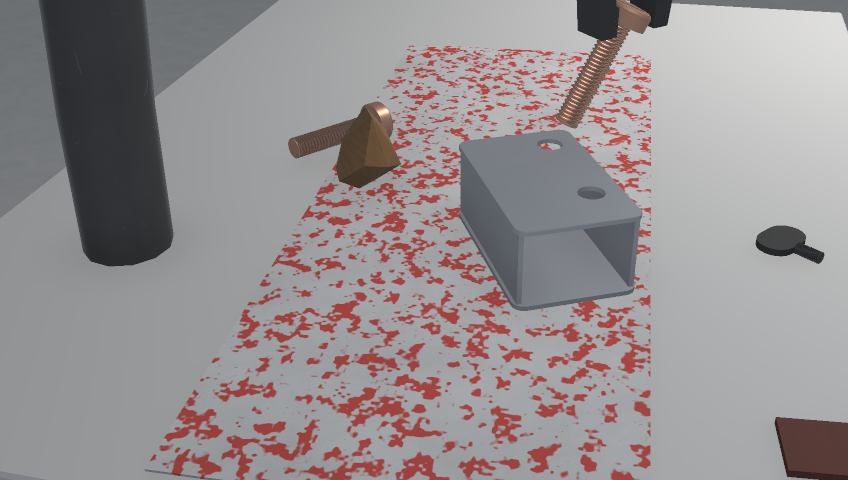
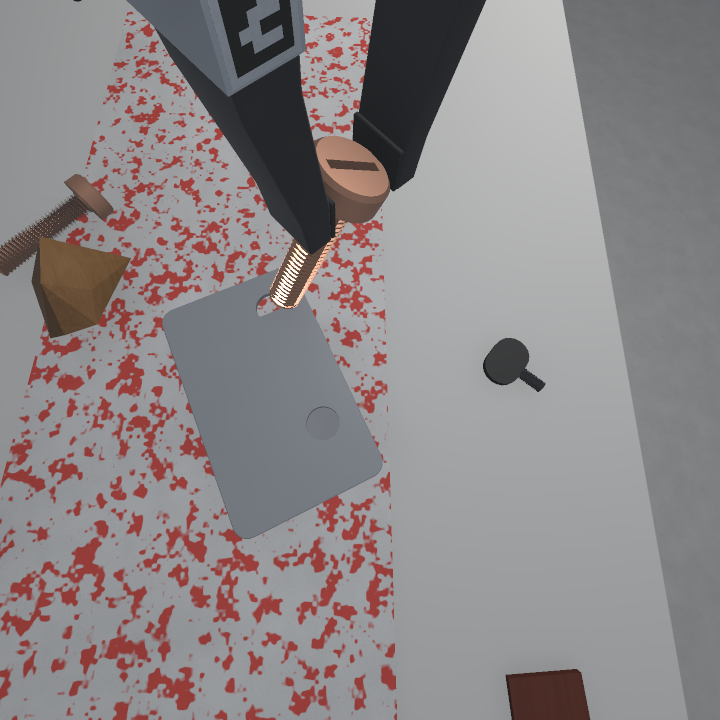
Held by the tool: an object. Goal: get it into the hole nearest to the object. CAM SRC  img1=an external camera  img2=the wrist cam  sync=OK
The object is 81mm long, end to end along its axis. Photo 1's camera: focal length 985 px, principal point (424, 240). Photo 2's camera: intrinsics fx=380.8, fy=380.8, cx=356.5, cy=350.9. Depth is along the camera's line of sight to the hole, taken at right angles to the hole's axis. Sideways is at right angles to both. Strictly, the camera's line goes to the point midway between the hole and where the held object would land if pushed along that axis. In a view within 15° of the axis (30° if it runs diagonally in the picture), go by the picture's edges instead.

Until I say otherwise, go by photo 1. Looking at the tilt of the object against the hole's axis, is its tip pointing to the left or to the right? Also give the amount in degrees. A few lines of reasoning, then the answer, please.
Tip at (565, 122)
50 mm back along its center line: (604, 51)
If it were straight, that would be at (570, 46)
The difference has a component of 34.8 px to the right
At about 1.66 px/mm, that's 34.8 / 1.66 = 21.0 mm
Its tail end leans asin(21.0 / 50) = 25° that way, so its tip points to the left
Answer: 25° left

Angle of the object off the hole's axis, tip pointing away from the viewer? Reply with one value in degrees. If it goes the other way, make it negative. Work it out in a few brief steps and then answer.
If it were straight, the object would be seen about 67° from end-on
It's seen about 77° from end-on
Its tail end leans 77 - 67 = 10° away from the viewer, so its tip points toward the viewer
Answer: -10

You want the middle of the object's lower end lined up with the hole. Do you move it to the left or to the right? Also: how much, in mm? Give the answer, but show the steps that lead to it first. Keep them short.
Tip at (565, 122), hole at (549, 144)
Gap along the axis ≈ 16.7 mm
Pushed straight in, it lands at (564, 146)
Its miss has a component of 14.8 px to the right
Scale that way ≈ 1.57 px/mm
Offset = 14.8 / 1.57 = 9.4 mm
Answer: 9.4 mm left

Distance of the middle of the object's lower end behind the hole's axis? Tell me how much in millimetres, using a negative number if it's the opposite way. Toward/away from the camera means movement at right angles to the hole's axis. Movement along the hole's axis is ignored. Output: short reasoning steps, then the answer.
Photo 1: tip at (565, 122), hole at (549, 144)
Photo 2: tip at (284, 296), hole at (271, 306)
Let g be the gap along the axis, d the offset away from photo 1's camera, and s the offset to the right in photo 1
s ≈ 9.4 mm
In photo 1 it looks 14.1 mm out along the axis: 0.91 g + 0.42 d = 14.1
In photo 2 it looks 2.4 mm out along the axis: 0.45 g + 0.83 d - 0.32 s = 2.4
Solving: g = 16.7 mm, d = -2.5 mm
Answer: -2.5
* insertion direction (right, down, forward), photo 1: [0.02, 0.86, 0.51]
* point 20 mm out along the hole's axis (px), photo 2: (264, 289)
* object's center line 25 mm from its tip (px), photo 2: (300, 266)
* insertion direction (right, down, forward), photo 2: [-0.04, 0.31, 0.95]
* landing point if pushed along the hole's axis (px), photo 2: (288, 310)
